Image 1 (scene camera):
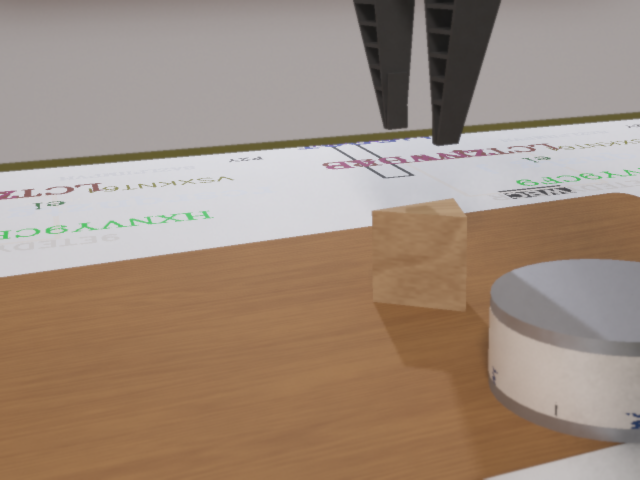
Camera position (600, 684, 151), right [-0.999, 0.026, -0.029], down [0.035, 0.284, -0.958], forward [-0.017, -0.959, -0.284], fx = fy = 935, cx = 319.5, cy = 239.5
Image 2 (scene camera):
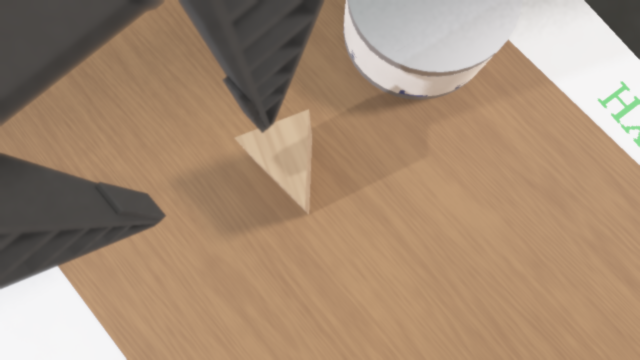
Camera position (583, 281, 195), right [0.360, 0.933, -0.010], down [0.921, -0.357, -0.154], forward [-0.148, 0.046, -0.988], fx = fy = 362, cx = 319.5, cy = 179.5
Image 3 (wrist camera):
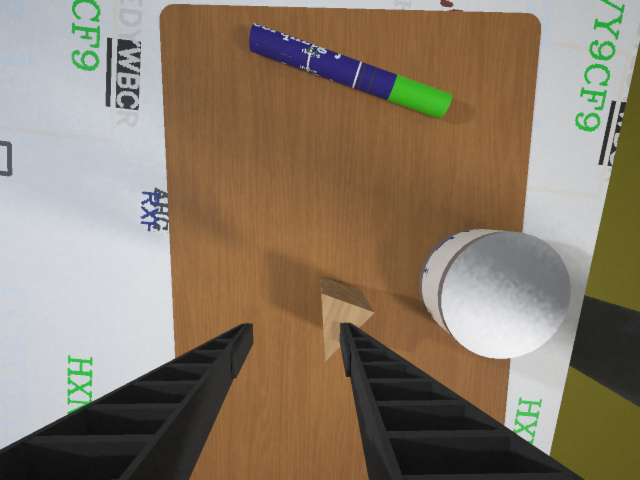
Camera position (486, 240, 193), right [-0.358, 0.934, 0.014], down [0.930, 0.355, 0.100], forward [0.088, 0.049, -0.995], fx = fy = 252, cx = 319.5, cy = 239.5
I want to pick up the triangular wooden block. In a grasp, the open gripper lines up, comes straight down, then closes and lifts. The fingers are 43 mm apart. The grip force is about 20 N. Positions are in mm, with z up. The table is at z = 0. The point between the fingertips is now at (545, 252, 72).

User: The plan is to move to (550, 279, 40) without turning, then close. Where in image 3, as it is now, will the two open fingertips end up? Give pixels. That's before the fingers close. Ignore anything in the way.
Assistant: (303, 331) and (371, 331)

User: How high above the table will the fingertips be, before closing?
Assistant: 40 mm

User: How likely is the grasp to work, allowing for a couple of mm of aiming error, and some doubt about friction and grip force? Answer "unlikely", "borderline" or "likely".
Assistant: likely

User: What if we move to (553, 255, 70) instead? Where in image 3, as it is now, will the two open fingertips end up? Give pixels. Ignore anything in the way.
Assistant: (253, 347) and (337, 346)

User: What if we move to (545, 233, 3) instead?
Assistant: (252, 282) and (308, 282)
